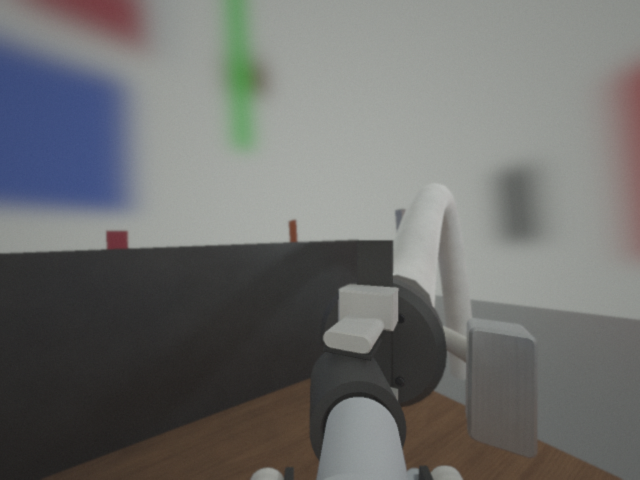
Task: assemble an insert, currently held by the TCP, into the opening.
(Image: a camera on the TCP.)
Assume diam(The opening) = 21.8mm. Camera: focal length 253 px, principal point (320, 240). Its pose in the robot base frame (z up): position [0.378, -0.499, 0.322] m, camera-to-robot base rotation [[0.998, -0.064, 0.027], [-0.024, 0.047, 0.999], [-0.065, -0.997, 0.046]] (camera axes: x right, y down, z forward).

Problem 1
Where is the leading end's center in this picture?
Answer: (361, 433)

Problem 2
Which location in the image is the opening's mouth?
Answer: (358, 430)

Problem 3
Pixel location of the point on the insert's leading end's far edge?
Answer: (370, 469)

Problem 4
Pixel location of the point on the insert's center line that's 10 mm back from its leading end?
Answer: (362, 463)

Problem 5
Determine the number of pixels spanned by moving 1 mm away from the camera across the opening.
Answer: 3.3

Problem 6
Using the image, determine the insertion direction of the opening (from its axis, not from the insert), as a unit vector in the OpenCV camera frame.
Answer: [-0.03, 0.02, 1.00]

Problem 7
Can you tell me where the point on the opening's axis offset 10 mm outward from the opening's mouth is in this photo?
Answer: (364, 457)

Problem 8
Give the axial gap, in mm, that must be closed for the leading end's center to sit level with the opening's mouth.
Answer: 5 mm

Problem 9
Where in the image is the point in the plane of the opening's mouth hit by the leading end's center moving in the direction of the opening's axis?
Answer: (358, 420)

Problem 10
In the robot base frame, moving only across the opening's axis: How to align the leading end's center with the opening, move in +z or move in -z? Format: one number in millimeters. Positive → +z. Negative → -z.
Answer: -3

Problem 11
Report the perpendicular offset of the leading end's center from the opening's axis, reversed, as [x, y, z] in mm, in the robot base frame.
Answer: [-0.3, 0.1, -2.9]

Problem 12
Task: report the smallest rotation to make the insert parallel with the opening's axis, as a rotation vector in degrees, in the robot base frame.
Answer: [0, 0, 10]

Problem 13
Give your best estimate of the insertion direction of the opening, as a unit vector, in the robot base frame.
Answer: [0.00, 1.00, 0.03]

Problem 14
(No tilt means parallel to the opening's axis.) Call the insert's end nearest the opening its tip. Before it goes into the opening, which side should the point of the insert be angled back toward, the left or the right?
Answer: It should be angled back toward the left.

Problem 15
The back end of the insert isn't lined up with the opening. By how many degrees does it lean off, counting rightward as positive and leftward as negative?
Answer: -10.1°

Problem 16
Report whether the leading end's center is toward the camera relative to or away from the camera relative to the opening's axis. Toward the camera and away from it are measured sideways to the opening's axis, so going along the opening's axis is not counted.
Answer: toward

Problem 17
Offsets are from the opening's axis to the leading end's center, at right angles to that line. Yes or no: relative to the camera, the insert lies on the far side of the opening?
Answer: No
